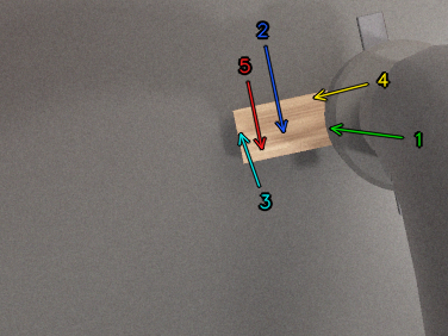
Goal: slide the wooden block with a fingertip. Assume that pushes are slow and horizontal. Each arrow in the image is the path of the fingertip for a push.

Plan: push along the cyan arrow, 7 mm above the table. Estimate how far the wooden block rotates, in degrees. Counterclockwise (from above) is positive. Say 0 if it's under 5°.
-30
